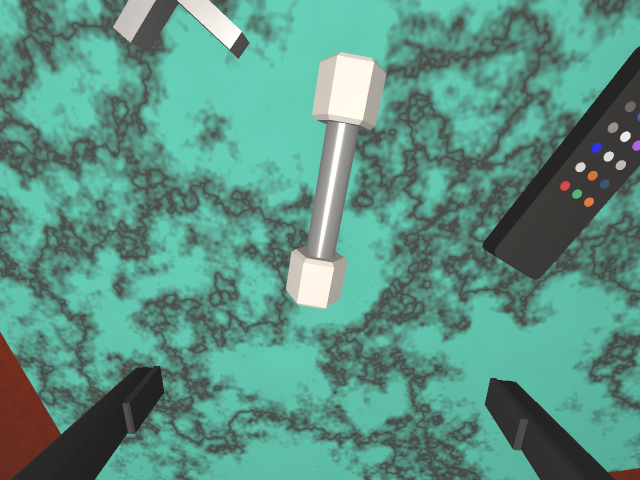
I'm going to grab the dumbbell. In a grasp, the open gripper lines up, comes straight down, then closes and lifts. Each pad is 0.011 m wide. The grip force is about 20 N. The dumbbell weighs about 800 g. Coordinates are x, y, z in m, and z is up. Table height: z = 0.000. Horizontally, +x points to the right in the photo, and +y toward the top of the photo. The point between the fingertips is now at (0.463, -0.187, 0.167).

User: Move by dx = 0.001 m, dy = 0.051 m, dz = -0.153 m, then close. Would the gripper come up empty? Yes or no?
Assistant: No

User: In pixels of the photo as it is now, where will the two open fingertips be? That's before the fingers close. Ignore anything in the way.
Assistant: (259, 187) and (397, 190)
